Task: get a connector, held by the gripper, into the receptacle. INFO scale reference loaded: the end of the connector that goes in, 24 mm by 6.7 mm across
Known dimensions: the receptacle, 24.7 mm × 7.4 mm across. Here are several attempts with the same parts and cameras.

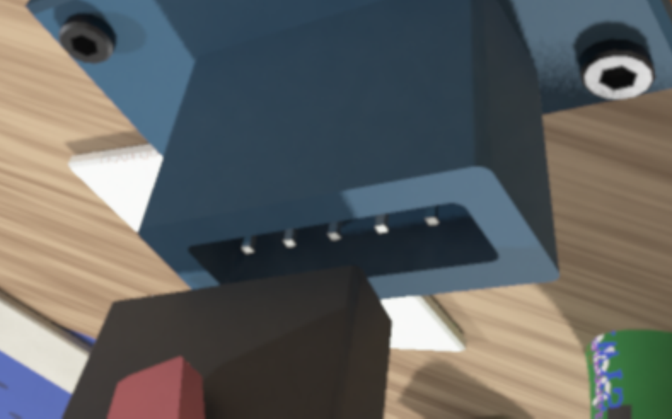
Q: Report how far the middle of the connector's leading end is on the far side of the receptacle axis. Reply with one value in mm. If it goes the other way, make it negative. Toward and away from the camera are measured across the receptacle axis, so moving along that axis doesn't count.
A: 7
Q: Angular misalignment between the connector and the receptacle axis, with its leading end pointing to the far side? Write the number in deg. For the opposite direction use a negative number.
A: 9
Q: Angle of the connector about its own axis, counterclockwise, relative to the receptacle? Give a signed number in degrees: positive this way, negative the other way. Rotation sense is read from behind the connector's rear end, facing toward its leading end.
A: -2
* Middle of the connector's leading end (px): (244, 309)
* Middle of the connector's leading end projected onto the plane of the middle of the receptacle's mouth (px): (250, 279)

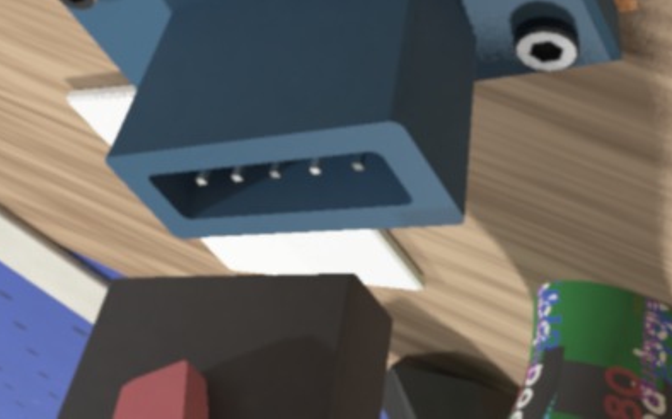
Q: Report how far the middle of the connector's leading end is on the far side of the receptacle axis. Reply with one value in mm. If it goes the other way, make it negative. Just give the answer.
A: 0
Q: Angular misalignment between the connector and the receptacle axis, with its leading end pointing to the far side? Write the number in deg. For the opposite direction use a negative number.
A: 0
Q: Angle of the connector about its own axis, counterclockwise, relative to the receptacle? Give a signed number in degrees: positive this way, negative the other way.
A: 0
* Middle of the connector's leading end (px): (242, 295)
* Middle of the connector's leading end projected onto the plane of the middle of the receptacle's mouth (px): (271, 189)

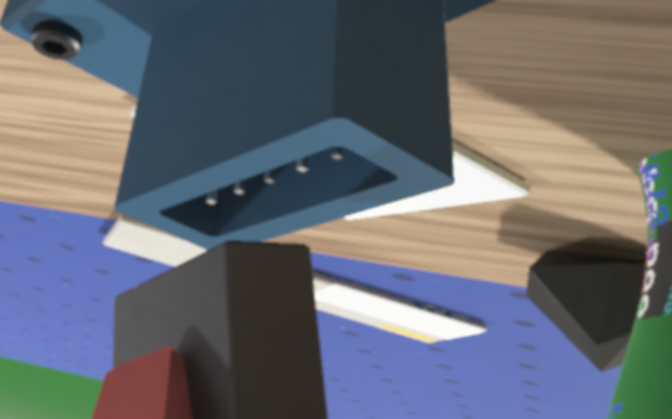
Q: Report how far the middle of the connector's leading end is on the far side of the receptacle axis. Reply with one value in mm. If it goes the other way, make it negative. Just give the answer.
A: -4
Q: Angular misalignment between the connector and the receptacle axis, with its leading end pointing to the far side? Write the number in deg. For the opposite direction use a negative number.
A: -9
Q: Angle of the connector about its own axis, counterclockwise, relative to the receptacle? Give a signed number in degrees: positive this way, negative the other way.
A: 15
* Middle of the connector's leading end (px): (200, 272)
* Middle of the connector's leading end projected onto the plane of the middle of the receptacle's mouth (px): (215, 168)

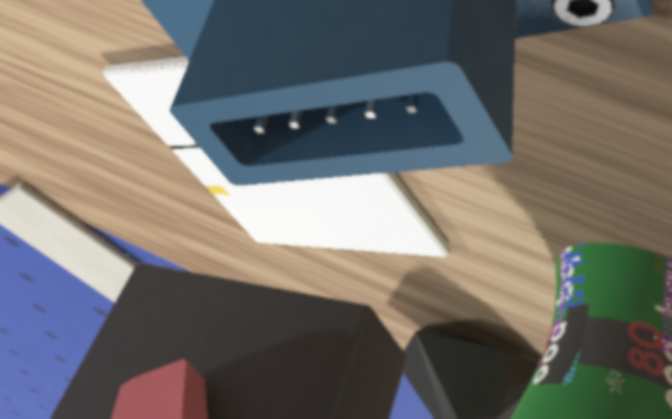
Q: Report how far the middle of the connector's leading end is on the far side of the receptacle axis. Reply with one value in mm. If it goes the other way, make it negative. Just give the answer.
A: -1
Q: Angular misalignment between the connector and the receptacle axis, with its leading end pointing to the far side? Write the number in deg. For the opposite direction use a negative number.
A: -4
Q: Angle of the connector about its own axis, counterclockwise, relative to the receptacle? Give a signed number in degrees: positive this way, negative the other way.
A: 0
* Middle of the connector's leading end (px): (259, 303)
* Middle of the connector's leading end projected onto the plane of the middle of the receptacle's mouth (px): (305, 121)

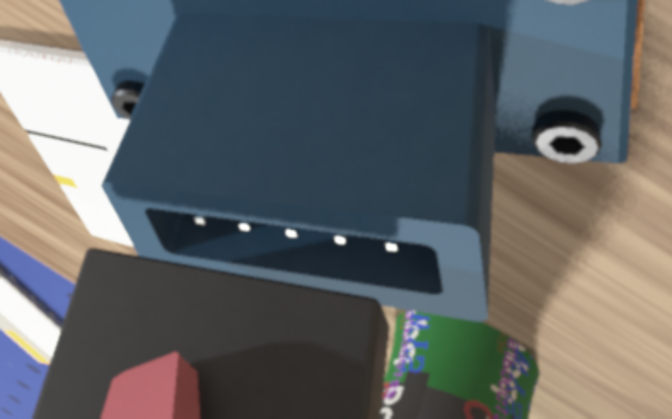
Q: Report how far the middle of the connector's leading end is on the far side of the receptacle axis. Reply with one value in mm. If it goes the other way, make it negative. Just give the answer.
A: -1
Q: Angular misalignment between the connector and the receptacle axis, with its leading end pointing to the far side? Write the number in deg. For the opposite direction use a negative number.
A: -11
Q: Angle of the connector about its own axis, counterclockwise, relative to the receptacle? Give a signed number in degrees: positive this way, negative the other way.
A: -2
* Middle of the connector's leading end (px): (233, 283)
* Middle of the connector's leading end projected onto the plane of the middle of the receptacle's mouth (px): (247, 232)
